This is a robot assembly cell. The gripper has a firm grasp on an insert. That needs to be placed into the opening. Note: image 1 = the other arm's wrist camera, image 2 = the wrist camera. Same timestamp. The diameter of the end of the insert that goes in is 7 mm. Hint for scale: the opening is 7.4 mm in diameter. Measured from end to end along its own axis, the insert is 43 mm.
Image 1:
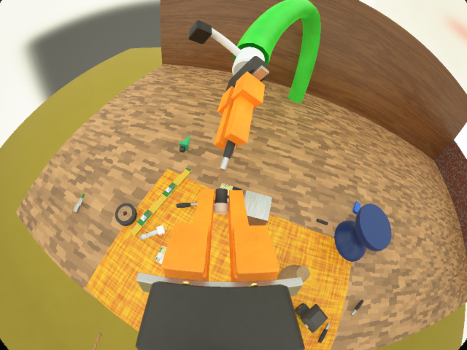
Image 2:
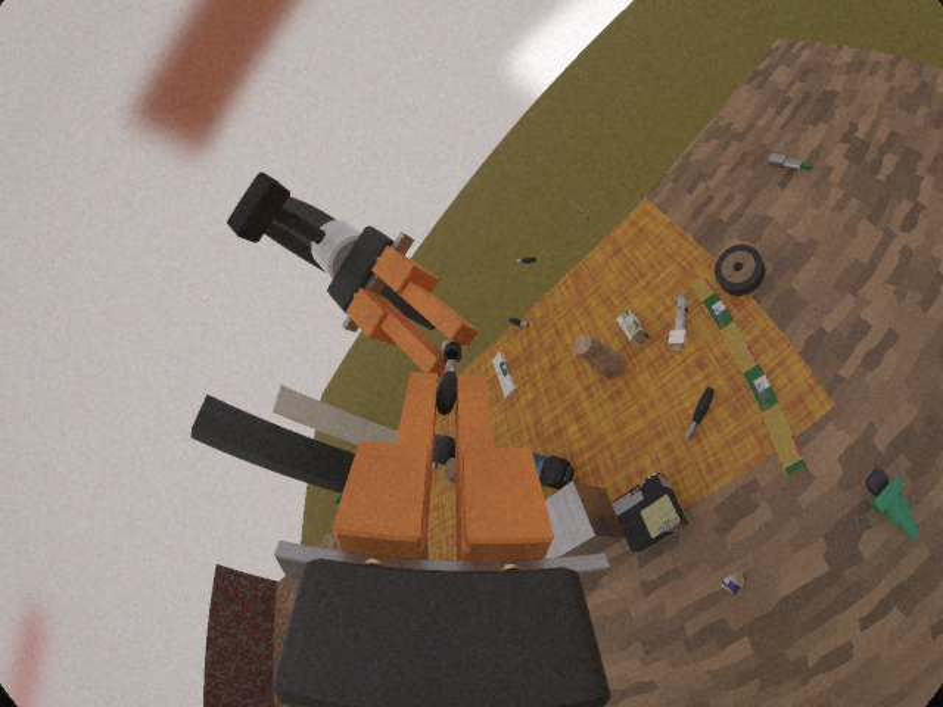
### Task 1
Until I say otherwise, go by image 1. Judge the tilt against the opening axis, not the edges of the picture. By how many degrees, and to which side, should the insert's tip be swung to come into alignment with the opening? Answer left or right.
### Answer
14 degrees, right
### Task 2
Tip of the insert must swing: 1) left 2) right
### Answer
2
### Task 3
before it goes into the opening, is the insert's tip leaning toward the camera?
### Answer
yes
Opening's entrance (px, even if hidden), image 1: (221, 189)
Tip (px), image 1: (222, 170)
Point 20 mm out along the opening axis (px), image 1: (222, 170)
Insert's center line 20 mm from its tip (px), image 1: (227, 153)
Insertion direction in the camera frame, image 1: [-0.02, 0.95, -0.31]
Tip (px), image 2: (452, 364)
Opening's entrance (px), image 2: (452, 355)
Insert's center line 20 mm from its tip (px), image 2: (449, 383)
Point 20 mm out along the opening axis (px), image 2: (452, 364)
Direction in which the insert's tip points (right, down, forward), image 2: [0.04, -0.44, 0.90]
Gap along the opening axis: 20.2 mm
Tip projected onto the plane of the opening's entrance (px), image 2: (452, 355)
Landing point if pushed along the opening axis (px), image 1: (221, 189)
